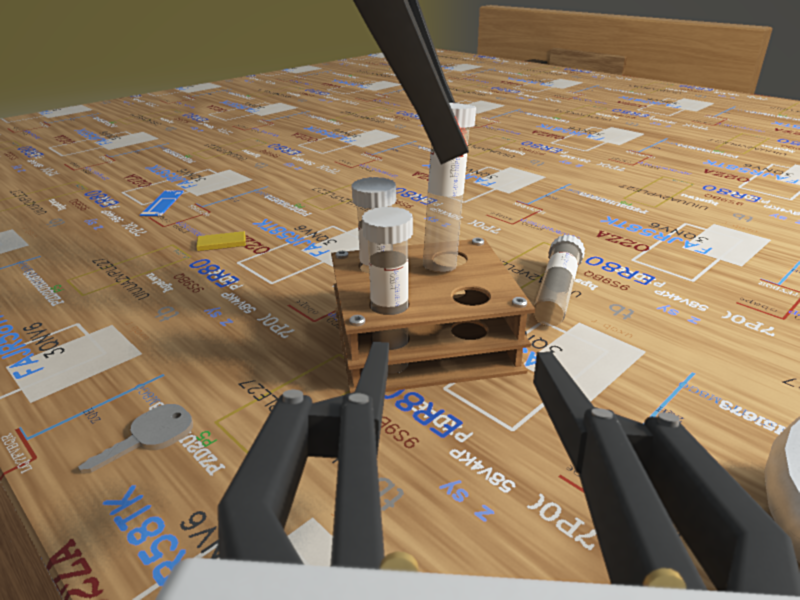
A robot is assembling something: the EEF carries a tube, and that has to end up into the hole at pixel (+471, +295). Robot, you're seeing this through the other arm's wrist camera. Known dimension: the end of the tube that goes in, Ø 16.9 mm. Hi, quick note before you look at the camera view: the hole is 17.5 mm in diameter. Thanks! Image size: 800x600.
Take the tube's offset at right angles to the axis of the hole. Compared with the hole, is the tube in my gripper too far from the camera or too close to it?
It's too far from the camera.
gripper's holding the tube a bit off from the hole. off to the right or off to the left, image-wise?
to the left
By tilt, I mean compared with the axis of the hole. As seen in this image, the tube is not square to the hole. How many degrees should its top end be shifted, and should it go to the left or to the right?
3 degrees, to the left
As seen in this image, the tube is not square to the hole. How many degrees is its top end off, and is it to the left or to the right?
3 degrees, to the right
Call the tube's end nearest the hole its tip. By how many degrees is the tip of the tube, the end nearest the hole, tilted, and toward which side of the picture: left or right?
3° to the left
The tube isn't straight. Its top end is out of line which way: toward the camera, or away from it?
away
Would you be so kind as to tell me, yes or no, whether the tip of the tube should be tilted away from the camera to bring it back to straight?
Yes
